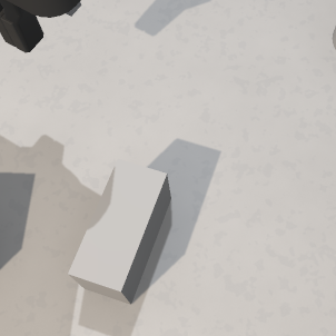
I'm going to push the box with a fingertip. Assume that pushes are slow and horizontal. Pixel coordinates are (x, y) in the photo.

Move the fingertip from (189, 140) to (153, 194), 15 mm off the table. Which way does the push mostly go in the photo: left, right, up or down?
down

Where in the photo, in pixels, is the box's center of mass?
(124, 232)

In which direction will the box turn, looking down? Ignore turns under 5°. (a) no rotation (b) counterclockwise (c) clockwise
a
